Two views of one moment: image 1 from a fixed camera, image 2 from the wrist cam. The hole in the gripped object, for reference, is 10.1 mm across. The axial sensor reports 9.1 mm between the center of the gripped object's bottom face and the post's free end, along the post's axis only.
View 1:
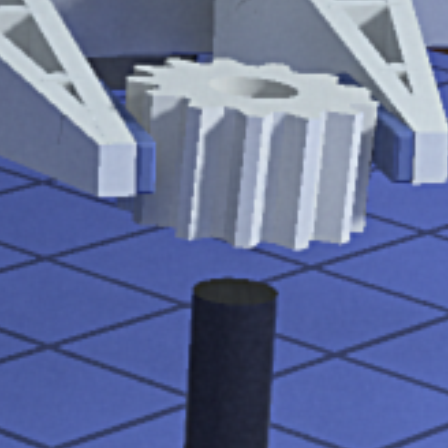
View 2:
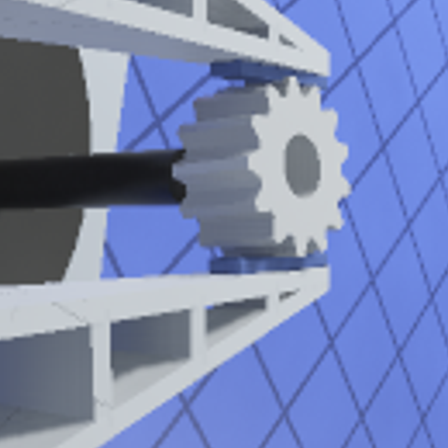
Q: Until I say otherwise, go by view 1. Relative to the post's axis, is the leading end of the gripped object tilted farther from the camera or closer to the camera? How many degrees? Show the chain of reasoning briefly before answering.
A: Leading end at [240, 214]
10 mm back along its center line: [249, 128]
If it were straight, that would be at [245, 128]
The difference has a component of 0.8 px farther from the camera
At about 2.4 px/mm, that's 0.8 / 2.4 = 0.3 mm
Its tail end leans asin(0.3 / 10) = 2° that way, so its leading end points closer to the camera
Final answer: Closer, 2°
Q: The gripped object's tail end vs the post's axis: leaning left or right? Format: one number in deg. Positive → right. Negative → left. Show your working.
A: Leading end at [240, 214]
10 mm back along its center line: [249, 128]
If it were straight, that would be at [245, 128]
The difference has a component of 3.8 px right
At about 9.05 px/mm, that's 3.8 / 9.05 = 0.4 mm
Its tail end leans asin(0.4 / 10) = 2° that way, so its leading end points left
Final answer: 2
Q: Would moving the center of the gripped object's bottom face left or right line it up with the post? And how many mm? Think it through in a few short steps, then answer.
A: Leading end at [240, 214], post at [235, 291]
Gap along the axis ≈ 9.1 mm
Pushed straight on, it lands at [235, 291]
Its miss has a component of 0.5 px right
Scale that way ≈ 8.92 px/mm
Offset = 0.5 / 8.92 = 0.1 mm
Final answer: Left, 0.1 mm
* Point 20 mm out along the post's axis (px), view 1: [245, 120]
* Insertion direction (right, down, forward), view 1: [-0.09, 0.95, 0.30]
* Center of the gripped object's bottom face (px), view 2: [229, 174]
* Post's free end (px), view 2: [185, 176]
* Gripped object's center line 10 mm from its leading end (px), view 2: [278, 169]
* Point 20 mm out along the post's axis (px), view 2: [283, 172]
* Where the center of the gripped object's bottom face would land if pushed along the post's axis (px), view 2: [186, 176]
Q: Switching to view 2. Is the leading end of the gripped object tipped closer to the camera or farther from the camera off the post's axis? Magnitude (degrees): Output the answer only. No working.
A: Farther, 1°
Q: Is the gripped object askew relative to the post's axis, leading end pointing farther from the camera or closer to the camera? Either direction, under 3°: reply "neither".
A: neither
